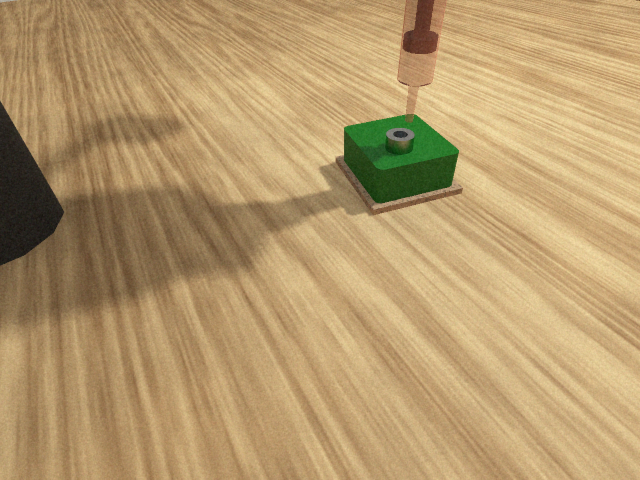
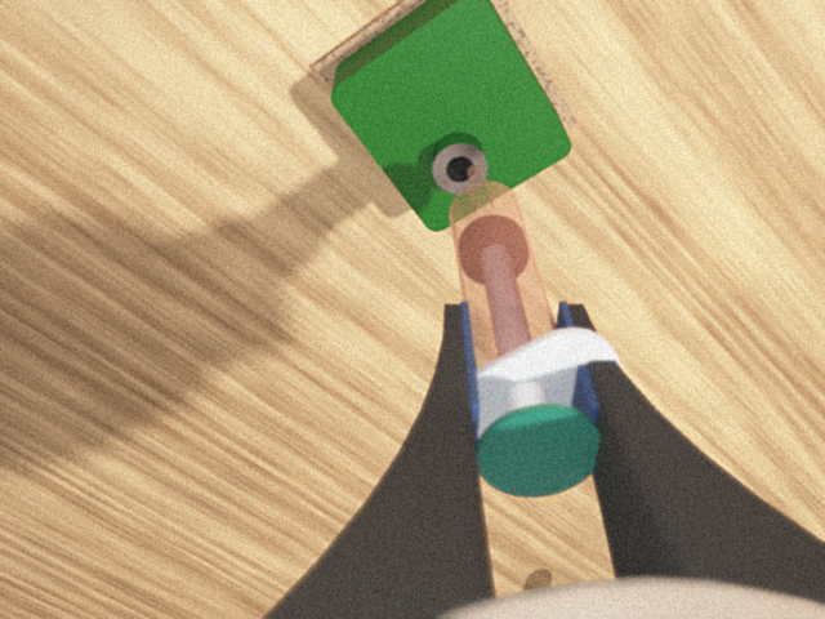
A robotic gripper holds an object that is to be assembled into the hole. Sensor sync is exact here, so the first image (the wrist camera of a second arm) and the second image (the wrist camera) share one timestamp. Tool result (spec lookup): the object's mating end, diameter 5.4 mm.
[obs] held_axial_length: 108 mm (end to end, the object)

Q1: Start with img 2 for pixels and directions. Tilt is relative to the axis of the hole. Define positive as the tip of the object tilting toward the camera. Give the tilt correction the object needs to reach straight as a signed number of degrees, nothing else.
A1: -2

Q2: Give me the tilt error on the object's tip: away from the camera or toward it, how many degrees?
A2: Toward the camera, 2°
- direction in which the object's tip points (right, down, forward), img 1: [0.03, 0.71, 0.70]
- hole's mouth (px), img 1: x=400, y=134

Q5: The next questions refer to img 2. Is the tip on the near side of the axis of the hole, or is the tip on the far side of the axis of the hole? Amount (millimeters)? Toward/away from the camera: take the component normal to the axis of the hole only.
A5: near side, 2.0 mm
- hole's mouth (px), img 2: x=460, y=169
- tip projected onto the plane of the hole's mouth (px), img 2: x=473, y=160
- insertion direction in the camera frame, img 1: [0.04, 0.74, 0.67]
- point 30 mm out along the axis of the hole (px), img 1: x=406, y=81
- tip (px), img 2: x=475, y=171
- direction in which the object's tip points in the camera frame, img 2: [-0.04, -0.60, 0.80]
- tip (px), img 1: x=408, y=120
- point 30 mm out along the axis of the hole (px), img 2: x=467, y=217
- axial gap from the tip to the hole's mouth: 7.3 mm
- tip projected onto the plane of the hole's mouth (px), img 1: x=407, y=132
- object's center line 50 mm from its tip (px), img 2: x=497, y=268
